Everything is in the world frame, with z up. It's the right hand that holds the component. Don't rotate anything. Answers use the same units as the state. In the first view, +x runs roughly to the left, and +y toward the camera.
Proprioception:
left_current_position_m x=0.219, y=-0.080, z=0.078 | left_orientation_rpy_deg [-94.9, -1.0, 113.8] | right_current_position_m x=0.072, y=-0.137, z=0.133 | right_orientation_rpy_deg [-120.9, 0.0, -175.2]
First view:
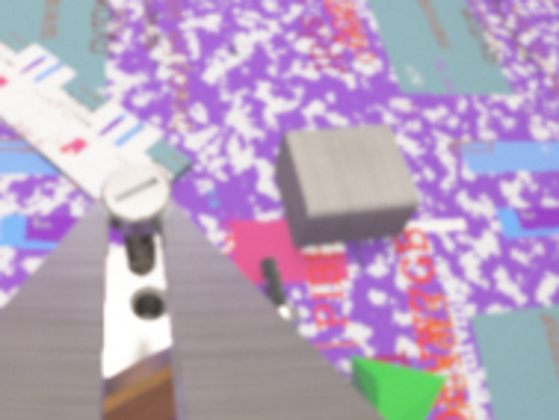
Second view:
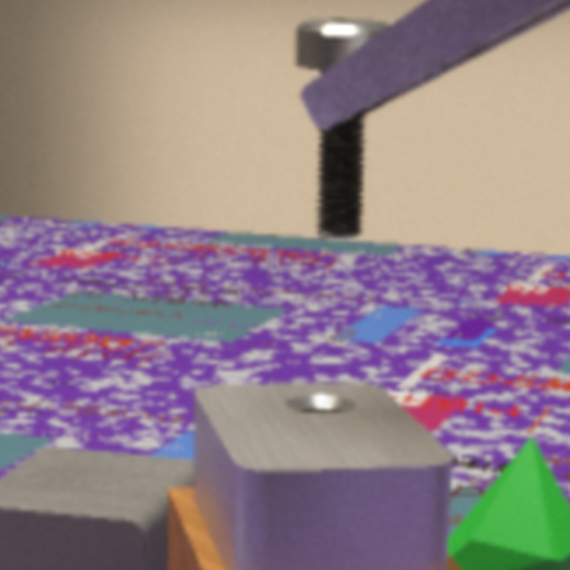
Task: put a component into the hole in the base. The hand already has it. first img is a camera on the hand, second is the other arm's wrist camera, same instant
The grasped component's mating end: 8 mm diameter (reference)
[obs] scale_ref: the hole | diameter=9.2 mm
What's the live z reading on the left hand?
0.078
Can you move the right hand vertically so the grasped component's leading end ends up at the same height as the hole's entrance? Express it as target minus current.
x=0.000, y=0.000, z=-0.030
